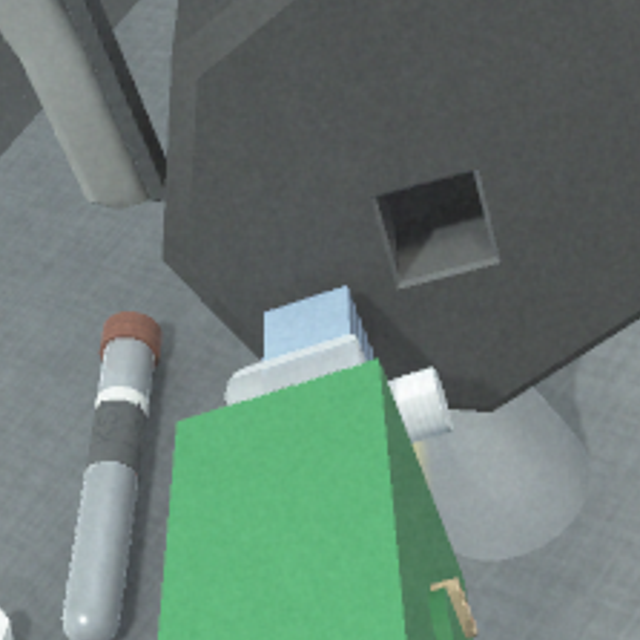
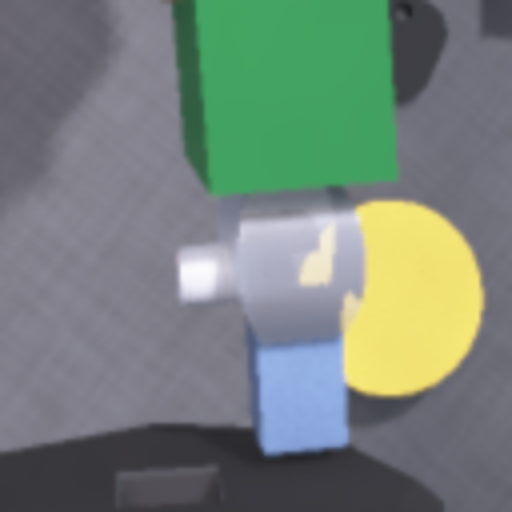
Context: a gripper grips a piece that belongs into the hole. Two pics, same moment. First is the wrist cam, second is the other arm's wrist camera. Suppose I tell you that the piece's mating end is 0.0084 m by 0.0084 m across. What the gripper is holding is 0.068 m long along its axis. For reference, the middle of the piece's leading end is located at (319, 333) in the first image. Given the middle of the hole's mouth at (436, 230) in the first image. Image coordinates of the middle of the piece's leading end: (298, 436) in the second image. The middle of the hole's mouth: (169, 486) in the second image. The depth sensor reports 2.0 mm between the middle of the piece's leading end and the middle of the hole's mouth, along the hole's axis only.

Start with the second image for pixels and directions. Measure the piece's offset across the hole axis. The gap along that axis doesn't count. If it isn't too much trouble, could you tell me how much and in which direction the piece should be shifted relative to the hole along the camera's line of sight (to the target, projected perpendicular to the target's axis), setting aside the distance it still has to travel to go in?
7.1 mm toward the camera
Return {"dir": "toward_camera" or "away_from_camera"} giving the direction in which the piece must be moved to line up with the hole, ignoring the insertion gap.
{"dir": "toward_camera"}
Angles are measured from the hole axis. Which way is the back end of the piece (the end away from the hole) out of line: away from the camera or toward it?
Toward it
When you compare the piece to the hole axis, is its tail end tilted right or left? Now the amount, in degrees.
0 deg
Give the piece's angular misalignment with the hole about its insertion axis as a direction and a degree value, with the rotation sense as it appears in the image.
anticlockwise 3 deg
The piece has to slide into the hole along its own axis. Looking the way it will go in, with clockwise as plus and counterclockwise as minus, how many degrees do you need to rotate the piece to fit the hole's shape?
+3°
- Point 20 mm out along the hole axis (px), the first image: (454, 348)
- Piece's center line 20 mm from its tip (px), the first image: (324, 453)
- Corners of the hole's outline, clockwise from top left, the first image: (376, 199), (474, 173), (494, 259), (400, 284)
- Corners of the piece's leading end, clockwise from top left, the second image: (254, 428), (330, 420), (345, 446), (265, 454)
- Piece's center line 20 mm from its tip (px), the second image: (288, 240)
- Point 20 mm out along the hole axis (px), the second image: (155, 282)
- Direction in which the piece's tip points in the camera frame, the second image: [0.10, 0.95, 0.28]
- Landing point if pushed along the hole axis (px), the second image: (299, 455)
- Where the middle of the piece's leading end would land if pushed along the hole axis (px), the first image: (319, 322)
